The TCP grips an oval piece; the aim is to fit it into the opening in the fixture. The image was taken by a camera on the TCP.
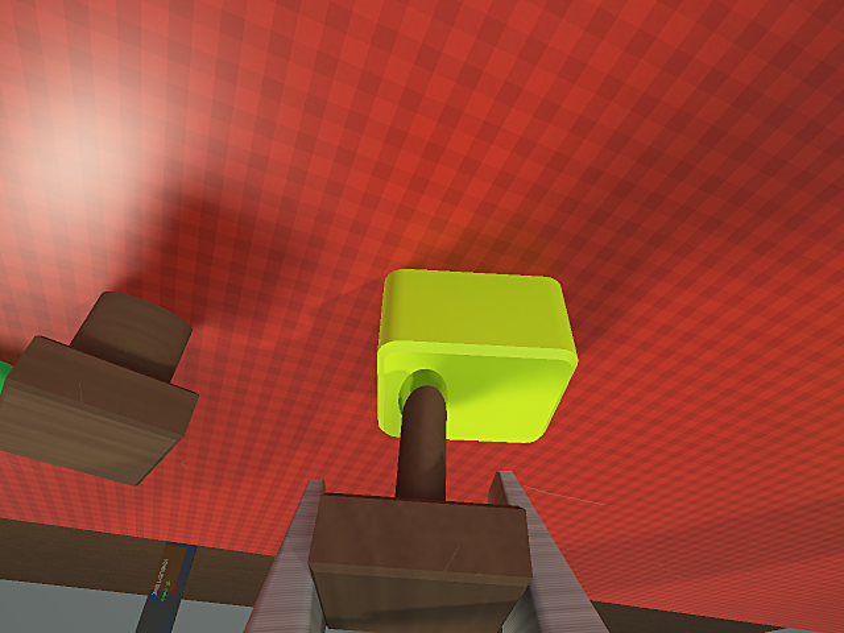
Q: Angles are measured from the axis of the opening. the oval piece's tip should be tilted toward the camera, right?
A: yes

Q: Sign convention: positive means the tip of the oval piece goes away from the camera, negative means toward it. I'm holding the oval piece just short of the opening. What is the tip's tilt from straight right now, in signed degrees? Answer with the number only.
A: 3.2

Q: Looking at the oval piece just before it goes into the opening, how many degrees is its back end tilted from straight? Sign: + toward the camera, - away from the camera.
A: +3.2°

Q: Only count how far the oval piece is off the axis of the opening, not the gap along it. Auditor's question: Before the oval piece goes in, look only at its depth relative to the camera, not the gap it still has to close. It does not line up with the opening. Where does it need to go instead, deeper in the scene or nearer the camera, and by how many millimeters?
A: Deeper in the scene, 4.4 mm

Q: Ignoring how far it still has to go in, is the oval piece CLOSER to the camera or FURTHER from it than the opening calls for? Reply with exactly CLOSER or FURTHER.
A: CLOSER

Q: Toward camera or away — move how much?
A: 4.4 mm away from the camera.
